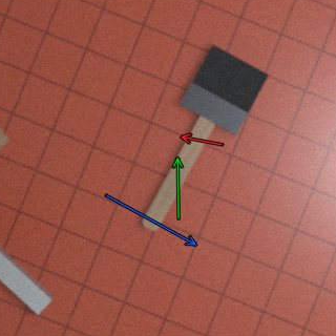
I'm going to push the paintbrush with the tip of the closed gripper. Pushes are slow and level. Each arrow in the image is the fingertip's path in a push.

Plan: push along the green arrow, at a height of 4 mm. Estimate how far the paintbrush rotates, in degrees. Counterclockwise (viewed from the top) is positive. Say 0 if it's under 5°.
-17
